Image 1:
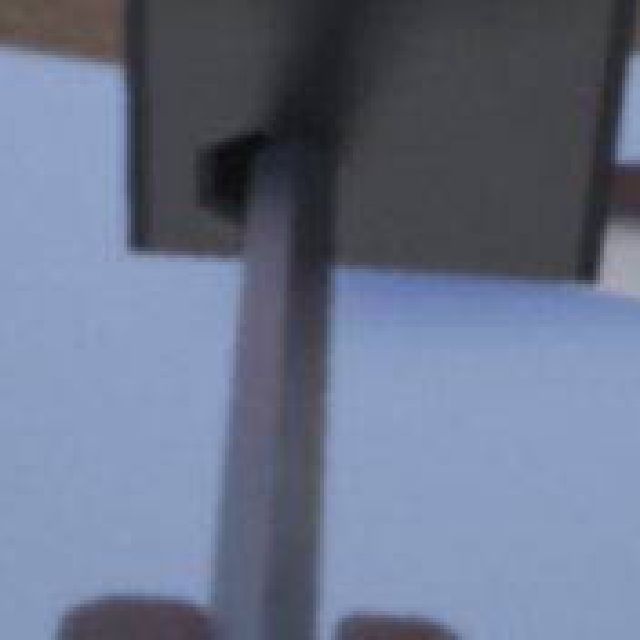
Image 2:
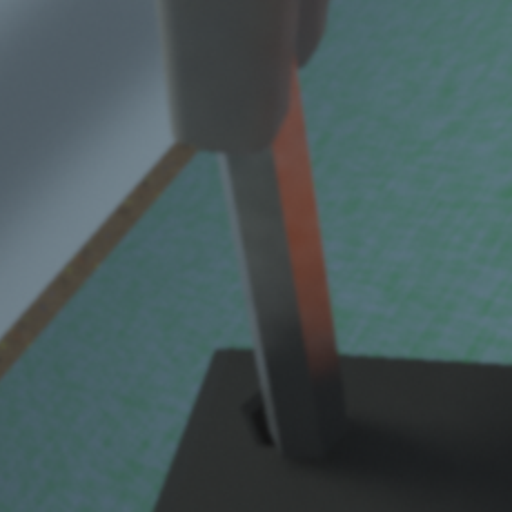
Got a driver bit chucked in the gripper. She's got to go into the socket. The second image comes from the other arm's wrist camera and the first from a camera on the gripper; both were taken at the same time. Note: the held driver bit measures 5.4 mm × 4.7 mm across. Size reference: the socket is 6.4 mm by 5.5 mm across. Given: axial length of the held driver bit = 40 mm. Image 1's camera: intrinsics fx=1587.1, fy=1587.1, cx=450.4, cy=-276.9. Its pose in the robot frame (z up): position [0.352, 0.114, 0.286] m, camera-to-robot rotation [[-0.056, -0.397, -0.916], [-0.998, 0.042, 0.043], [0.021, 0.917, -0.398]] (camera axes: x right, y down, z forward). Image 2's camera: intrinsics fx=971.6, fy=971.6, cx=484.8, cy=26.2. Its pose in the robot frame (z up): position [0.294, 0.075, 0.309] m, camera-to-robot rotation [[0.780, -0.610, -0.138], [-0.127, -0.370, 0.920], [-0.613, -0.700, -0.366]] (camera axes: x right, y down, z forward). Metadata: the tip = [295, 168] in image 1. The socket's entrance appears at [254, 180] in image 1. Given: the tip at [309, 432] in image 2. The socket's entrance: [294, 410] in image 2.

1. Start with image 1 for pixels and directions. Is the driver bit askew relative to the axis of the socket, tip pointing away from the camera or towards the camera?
towards
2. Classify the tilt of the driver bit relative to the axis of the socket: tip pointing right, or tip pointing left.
left
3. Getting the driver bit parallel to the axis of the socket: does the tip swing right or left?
right
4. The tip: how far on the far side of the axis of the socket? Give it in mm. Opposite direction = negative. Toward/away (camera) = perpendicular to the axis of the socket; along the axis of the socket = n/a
-1.7
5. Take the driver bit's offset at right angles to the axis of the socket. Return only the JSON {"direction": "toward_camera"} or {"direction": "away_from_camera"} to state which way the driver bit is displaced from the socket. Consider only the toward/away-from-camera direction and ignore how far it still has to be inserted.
{"direction": "toward_camera"}
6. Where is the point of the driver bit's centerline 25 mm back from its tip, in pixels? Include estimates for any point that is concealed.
[264, 601]
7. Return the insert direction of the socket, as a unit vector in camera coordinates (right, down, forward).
[0.02, -0.41, 0.91]
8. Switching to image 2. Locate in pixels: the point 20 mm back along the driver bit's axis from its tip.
[268, 187]
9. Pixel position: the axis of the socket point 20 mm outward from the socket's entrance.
[295, 162]
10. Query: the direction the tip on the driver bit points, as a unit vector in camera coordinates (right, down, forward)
[0.05, 0.91, 0.42]
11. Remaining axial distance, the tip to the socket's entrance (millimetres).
0.4 mm
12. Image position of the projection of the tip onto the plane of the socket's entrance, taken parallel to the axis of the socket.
[309, 437]
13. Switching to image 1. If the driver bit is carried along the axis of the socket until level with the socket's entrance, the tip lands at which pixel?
[296, 163]
